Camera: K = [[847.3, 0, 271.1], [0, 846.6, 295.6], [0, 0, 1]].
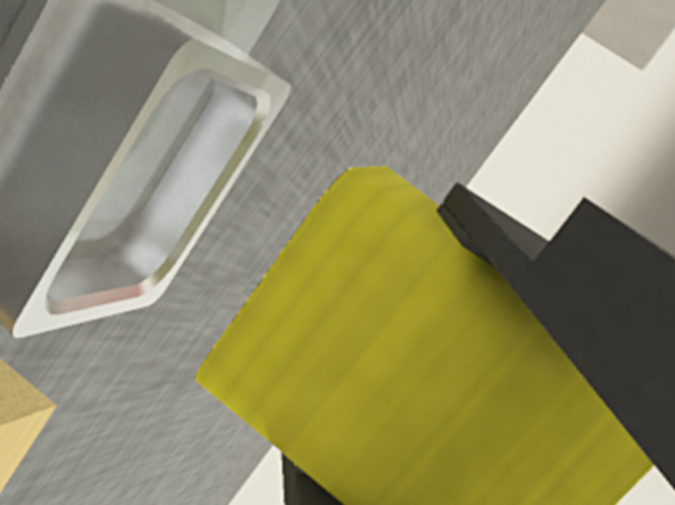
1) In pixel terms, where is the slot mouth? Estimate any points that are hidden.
(168, 198)

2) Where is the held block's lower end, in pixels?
(296, 266)

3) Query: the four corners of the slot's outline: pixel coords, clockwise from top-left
(182, 70), (273, 105), (158, 287), (38, 312)

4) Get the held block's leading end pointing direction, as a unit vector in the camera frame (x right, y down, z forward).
[-0.77, -0.62, 0.14]

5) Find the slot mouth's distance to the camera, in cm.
17.2 cm

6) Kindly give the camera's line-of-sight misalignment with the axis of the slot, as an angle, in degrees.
70°

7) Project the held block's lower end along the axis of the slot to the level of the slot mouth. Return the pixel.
(184, 183)

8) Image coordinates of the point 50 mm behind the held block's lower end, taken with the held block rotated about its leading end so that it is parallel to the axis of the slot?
(508, 424)

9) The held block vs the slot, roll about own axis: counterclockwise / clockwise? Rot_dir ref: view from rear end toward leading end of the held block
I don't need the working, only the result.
counterclockwise

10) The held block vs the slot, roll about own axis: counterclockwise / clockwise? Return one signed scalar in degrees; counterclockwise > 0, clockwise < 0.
+2

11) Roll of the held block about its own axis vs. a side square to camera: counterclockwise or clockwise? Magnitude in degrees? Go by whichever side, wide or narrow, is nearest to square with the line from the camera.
counterclockwise, 15°

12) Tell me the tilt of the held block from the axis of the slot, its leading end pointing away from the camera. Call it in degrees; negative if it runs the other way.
-2

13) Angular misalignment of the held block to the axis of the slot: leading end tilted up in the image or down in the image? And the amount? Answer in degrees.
up, 1°
